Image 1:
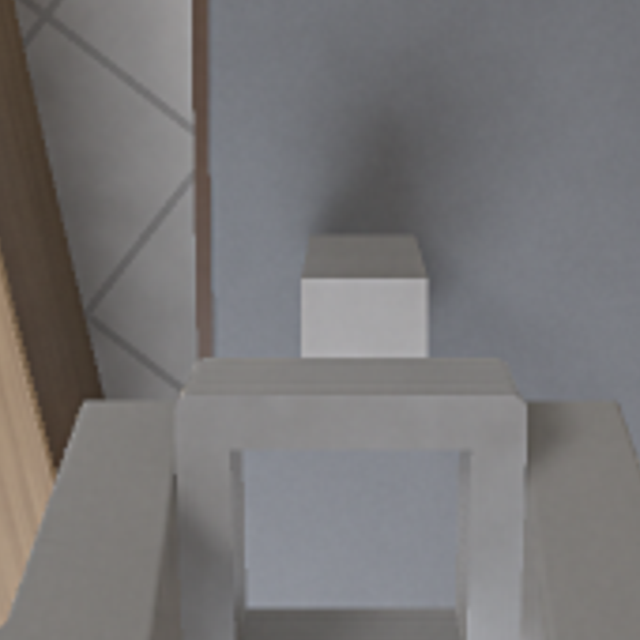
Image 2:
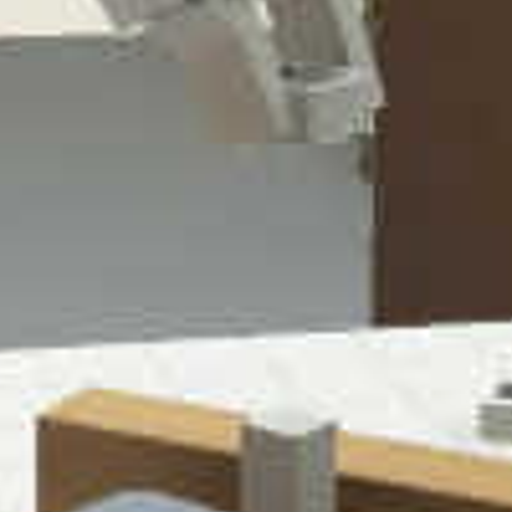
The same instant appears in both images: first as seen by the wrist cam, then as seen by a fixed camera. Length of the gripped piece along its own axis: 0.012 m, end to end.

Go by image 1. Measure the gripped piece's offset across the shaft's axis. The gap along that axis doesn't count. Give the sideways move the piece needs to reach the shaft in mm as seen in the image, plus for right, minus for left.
+1.6 mm
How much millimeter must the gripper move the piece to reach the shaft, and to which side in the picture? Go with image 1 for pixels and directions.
1.6 mm to the right
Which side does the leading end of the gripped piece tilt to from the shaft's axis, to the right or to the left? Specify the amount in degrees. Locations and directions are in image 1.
0 degrees
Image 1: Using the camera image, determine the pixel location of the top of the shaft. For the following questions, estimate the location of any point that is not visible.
(364, 339)
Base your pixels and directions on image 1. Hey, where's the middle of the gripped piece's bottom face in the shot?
(350, 508)
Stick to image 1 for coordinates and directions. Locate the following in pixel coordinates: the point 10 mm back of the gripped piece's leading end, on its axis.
(350, 553)
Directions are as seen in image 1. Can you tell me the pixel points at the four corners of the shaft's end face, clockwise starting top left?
(301, 277), (427, 277), (426, 400), (302, 400)
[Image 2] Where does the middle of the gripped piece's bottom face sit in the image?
(296, 130)
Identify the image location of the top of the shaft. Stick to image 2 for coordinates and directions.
(289, 420)
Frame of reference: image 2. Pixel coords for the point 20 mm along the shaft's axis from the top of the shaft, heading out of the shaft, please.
(290, 330)
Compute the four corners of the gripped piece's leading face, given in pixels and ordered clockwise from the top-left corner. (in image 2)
(217, 131), (284, 112), (375, 128), (309, 148)
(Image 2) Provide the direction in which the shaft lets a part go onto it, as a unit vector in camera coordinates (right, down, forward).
[0.00, 0.99, 0.13]
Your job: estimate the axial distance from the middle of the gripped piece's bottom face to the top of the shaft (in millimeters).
63.3 mm
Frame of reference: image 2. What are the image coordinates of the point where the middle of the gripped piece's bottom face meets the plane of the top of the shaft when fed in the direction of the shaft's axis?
(293, 418)
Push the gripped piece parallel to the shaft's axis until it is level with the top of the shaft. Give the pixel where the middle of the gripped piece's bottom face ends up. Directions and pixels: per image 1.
(350, 339)
